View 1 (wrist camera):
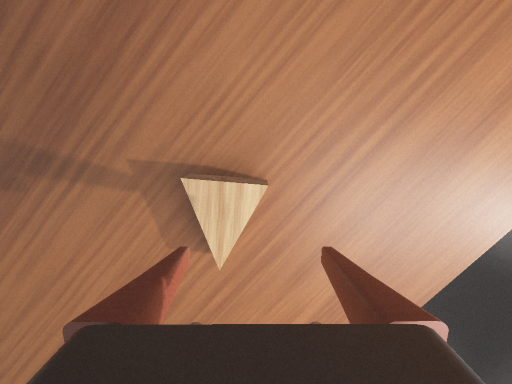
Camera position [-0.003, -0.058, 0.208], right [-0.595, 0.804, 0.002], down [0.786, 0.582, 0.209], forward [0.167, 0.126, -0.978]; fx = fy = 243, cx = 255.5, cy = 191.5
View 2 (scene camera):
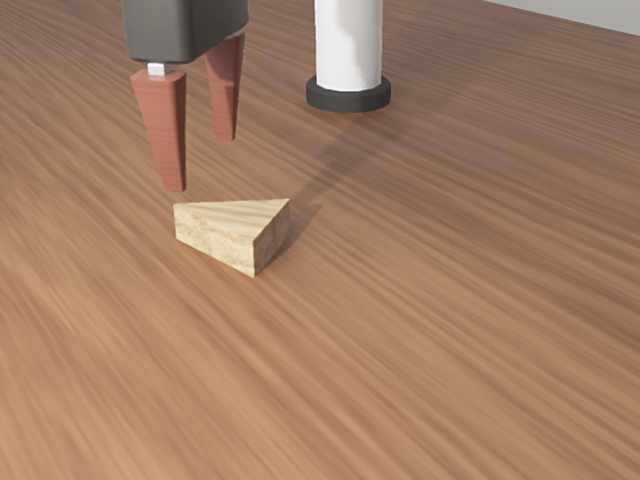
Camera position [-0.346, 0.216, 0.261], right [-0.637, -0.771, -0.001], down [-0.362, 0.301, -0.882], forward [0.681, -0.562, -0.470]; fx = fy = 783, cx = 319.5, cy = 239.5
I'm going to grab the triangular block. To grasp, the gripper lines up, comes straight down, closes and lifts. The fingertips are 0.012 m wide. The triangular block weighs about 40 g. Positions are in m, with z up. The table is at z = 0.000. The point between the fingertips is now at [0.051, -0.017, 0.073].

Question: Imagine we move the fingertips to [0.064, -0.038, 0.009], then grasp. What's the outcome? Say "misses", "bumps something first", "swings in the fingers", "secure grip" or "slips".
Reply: secure grip

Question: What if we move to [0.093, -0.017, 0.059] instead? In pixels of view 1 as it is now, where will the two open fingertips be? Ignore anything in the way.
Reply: [162, 290] and [276, 290]
